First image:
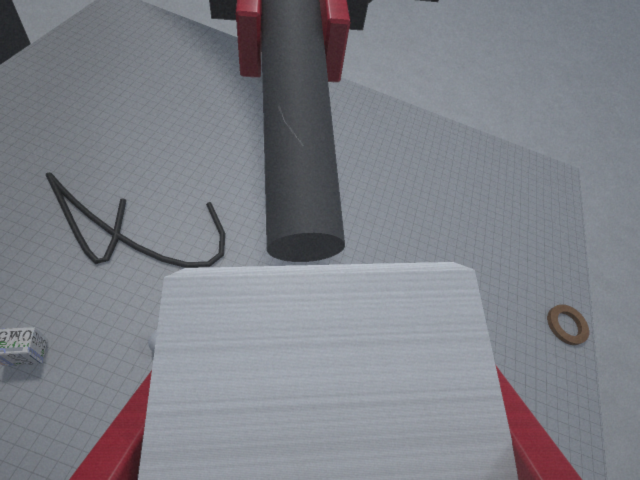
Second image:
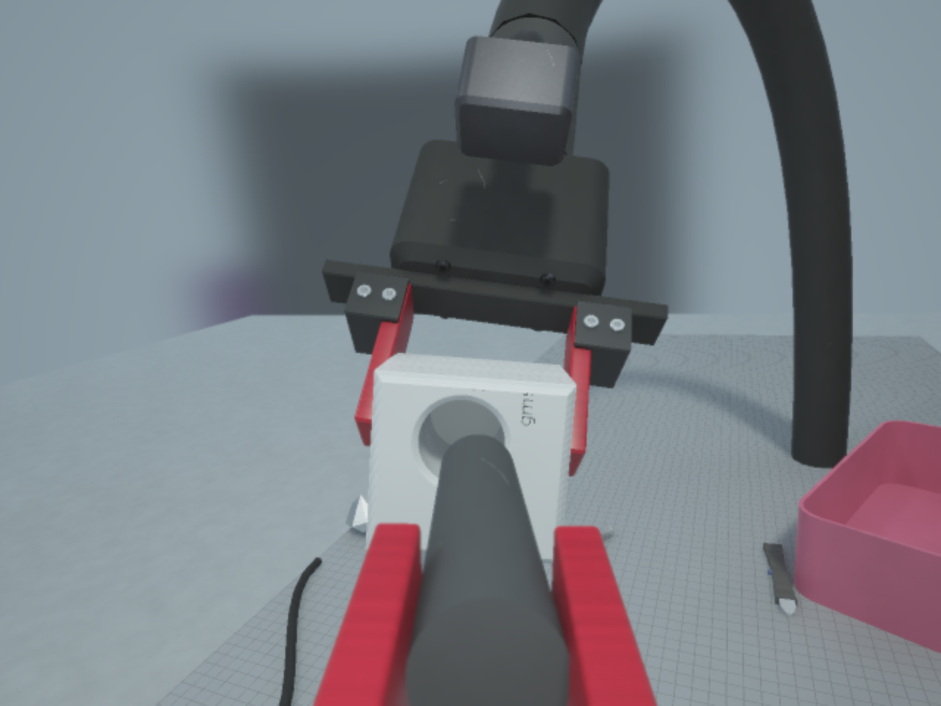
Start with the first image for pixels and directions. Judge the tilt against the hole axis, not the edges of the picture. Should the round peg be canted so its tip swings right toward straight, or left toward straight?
Left
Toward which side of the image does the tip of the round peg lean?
Right
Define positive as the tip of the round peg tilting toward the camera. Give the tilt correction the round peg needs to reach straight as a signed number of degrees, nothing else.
2
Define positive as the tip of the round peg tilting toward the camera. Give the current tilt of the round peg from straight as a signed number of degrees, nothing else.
-2
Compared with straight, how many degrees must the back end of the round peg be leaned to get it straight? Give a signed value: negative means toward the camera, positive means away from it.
+2°
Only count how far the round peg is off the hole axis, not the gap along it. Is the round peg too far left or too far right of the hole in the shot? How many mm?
Left, 4.8 mm
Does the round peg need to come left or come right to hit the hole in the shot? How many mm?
Right, 4.8 mm
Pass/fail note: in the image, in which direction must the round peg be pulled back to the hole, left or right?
Right
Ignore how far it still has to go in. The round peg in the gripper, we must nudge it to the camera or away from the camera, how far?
To the camera, 2.7 mm.
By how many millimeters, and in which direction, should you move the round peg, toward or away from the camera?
2.7 mm toward the camera
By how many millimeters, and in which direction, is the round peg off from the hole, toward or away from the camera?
2.7 mm away from the camera
